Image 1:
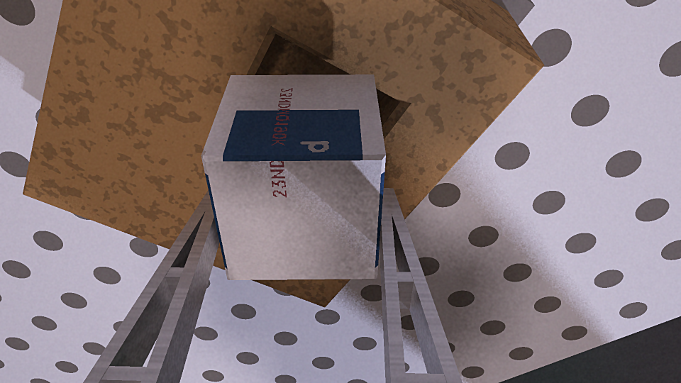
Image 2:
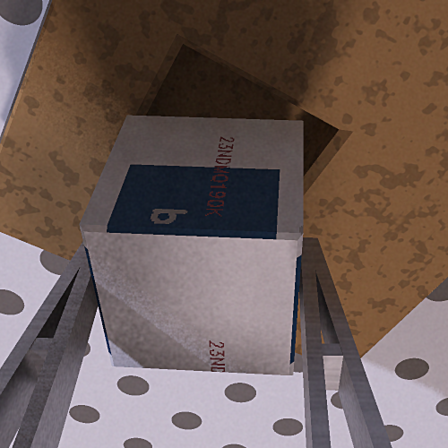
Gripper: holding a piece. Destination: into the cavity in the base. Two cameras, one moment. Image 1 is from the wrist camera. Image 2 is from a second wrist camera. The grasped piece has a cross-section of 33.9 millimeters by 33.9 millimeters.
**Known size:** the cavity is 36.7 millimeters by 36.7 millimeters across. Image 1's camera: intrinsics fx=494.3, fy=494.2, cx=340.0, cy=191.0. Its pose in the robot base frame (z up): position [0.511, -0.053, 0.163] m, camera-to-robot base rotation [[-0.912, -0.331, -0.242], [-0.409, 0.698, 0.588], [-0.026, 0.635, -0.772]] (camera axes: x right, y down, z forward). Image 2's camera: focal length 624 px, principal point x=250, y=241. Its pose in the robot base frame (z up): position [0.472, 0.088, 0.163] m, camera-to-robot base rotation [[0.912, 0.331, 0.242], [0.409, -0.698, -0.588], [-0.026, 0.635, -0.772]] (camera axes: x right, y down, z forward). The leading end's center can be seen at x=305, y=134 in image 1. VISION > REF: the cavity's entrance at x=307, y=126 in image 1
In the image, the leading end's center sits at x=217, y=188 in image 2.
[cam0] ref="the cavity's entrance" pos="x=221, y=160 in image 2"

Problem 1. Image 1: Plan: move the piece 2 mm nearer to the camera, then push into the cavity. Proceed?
Not yet. That move goes the wrong way. Swing the piece's tail end 2 deg to the left, pivoting on its leading end. Turn it 30 deg clockwise, as seen from its tail end. Move the piece 2 mm further from the camera. Then guide it straight in.
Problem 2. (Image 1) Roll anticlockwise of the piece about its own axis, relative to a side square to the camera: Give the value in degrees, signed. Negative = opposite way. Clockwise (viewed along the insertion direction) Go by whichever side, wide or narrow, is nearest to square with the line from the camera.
6
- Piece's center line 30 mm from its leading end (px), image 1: x=299, y=209
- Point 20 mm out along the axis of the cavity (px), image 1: x=300, y=170
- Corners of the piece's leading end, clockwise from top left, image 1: x=234, y=76, x=370, y=76, x=365, y=183, x=250, y=184
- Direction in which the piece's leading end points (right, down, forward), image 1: [-0.01, -0.62, 0.78]
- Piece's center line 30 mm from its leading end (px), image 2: x=199, y=288
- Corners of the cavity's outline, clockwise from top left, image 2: x=181, y=47, x=340, y=134, x=252, y=249, x=110, y=184
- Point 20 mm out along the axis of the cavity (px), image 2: x=214, y=216
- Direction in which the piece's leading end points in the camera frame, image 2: [0.06, -0.65, 0.76]
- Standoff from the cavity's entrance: 7 mm
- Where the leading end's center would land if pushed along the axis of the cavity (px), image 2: x=220, y=168
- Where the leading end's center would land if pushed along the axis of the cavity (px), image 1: x=307, y=119
